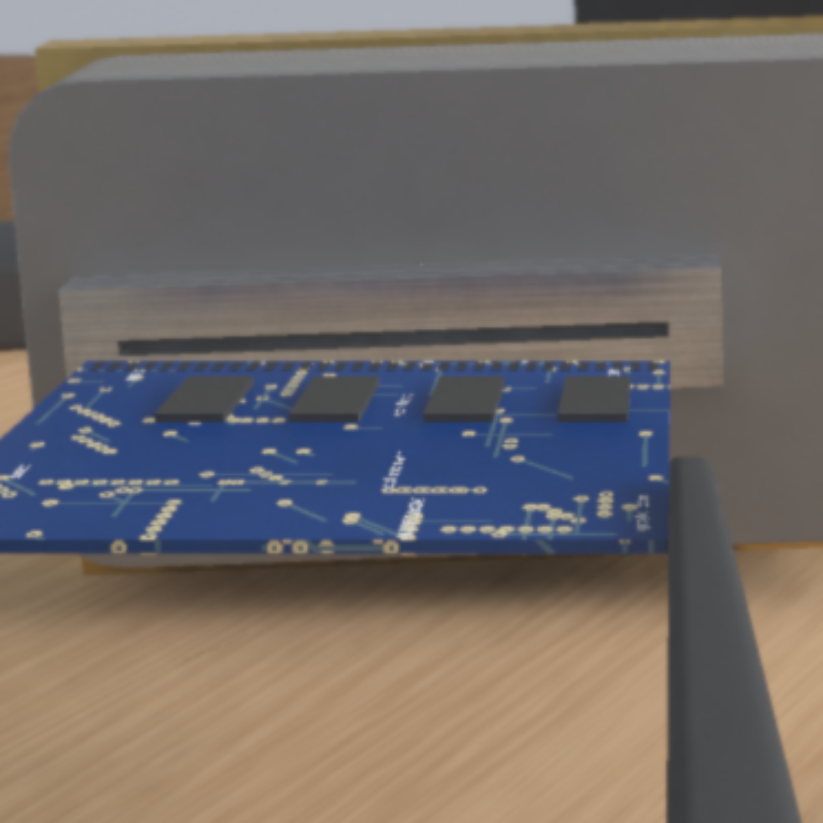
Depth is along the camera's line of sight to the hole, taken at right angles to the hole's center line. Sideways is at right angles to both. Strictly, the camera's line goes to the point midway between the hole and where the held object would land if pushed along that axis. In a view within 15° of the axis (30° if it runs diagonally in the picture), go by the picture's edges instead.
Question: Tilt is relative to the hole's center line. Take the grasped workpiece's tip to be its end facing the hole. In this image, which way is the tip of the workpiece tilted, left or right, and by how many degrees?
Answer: Right, 2 degrees
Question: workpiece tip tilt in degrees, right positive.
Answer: 2
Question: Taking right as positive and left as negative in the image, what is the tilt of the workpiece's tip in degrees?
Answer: 2°
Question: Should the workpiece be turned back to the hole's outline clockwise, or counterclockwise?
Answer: counterclockwise
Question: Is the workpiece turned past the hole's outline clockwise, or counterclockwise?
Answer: clockwise
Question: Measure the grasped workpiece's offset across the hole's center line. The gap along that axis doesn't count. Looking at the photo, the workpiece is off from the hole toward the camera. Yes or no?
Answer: Yes
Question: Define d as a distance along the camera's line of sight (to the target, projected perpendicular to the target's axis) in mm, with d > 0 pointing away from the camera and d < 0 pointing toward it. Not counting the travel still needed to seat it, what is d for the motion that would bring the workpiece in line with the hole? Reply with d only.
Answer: 1.1
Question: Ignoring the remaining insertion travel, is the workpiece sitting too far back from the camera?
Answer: No.
